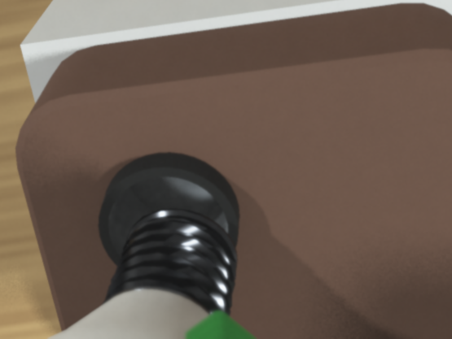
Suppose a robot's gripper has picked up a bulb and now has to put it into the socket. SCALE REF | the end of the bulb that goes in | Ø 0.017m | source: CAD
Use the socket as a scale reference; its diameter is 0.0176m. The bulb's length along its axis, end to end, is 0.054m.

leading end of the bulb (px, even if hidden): (182, 251)
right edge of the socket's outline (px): (227, 240)
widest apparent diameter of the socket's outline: 120 px
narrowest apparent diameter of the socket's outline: 102 px
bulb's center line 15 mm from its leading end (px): (162, 328)
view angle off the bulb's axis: 42°
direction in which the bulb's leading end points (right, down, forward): [0.18, -0.44, 0.88]
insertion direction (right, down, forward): [0.10, -0.34, 0.93]
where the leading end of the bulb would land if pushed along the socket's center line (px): (183, 246)
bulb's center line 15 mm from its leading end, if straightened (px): (171, 319)

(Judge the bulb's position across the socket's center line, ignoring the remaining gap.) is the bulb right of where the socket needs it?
yes

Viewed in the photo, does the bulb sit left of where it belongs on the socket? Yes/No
No

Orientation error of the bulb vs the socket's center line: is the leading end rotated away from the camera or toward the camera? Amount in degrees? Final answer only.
toward, 7°

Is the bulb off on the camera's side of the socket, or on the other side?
the other side

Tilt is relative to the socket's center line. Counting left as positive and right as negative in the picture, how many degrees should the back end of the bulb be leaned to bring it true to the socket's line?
-4°

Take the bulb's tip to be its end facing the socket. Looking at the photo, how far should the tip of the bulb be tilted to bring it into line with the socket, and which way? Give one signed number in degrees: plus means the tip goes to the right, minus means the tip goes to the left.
-4°
